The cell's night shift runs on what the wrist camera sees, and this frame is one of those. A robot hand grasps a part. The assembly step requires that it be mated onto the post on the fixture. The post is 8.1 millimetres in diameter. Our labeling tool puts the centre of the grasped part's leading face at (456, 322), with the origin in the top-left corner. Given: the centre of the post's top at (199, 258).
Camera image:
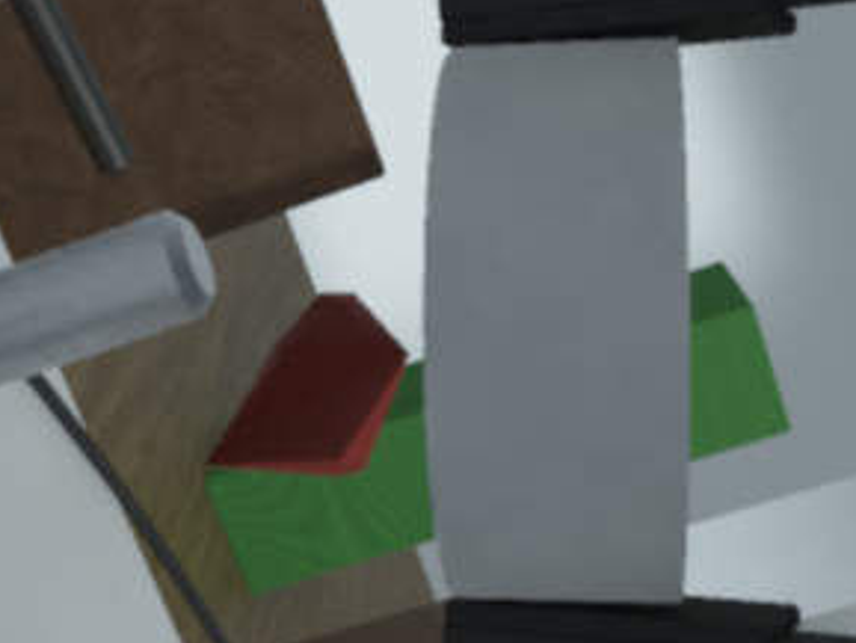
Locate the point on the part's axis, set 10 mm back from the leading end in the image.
(603, 321)
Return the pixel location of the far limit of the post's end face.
(208, 257)
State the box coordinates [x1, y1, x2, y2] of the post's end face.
[182, 220, 215, 296]
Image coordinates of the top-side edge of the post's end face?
(186, 220)
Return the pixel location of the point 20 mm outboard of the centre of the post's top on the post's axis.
(464, 165)
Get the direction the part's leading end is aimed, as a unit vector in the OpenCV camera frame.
[-0.98, 0.01, 0.19]
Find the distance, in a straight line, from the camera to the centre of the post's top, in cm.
10.8 cm
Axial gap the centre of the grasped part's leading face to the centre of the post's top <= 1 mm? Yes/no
No
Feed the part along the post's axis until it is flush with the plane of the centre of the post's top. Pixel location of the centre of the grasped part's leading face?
(241, 393)
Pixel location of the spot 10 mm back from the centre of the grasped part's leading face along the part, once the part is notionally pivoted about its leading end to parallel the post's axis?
(596, 276)
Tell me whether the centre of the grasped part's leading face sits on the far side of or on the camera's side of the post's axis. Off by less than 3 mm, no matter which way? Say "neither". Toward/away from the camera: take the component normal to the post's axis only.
neither
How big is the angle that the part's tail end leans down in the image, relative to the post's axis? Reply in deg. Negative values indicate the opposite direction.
18
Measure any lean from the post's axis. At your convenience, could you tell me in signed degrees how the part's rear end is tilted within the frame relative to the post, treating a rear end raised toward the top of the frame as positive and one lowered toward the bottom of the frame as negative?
-18°
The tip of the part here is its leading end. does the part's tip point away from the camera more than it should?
yes
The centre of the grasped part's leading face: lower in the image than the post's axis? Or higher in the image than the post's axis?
Lower
